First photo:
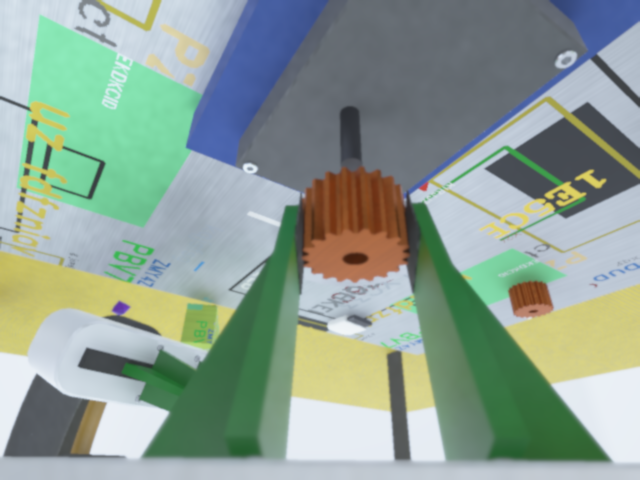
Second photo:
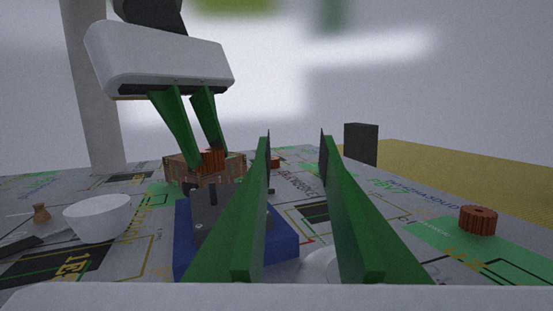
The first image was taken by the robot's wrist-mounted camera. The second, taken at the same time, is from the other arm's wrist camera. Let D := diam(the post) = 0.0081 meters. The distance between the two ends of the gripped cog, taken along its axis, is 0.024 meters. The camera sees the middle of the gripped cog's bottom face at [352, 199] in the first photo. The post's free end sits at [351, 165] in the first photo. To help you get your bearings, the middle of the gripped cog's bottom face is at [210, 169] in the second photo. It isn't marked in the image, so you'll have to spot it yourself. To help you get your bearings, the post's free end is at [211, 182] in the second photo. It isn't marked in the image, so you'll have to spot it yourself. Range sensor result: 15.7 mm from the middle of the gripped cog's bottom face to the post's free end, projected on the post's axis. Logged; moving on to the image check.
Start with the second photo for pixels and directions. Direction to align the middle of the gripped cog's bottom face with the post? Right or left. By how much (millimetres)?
0 mm

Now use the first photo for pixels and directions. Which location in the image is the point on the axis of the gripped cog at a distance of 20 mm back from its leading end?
[355, 249]

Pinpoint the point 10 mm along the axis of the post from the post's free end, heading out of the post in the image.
[352, 186]

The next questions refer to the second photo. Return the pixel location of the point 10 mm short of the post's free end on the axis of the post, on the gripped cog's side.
[210, 174]

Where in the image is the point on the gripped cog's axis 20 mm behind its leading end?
[208, 152]

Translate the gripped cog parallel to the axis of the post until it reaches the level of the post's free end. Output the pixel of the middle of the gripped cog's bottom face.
[211, 182]

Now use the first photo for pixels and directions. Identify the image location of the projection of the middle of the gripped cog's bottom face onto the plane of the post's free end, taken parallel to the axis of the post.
[351, 165]
